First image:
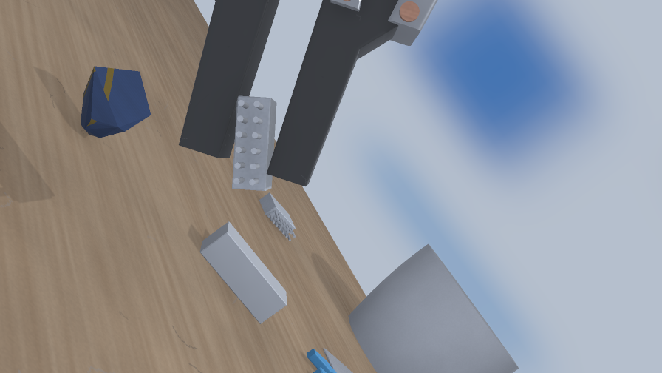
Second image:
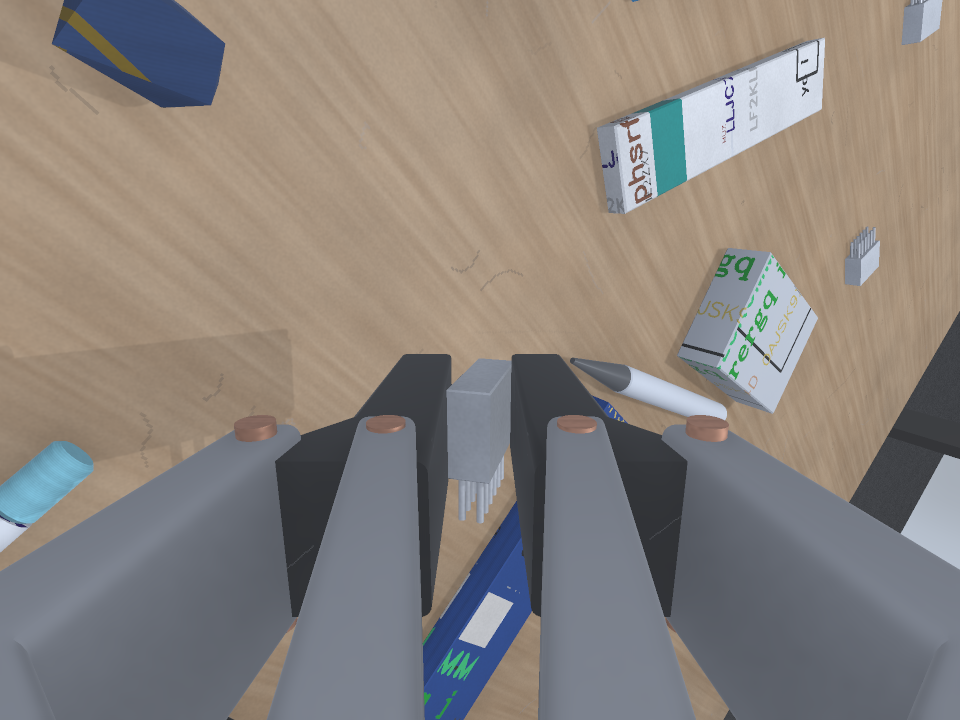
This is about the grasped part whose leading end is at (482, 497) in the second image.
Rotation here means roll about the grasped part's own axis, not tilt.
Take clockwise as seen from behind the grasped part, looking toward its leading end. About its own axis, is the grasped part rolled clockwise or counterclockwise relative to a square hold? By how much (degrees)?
14.5° clockwise
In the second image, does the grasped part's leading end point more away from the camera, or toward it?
away
